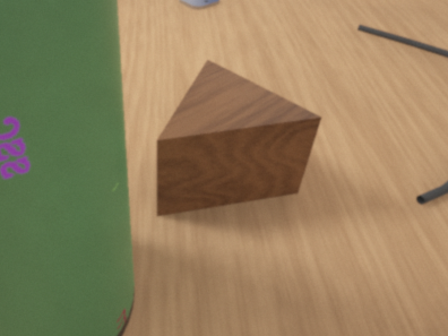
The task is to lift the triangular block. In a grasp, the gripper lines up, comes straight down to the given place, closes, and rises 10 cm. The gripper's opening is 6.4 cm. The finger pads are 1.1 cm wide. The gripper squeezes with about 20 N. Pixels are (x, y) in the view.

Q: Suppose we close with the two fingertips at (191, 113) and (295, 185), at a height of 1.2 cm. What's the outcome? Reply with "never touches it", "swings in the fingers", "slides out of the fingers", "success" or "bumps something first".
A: success
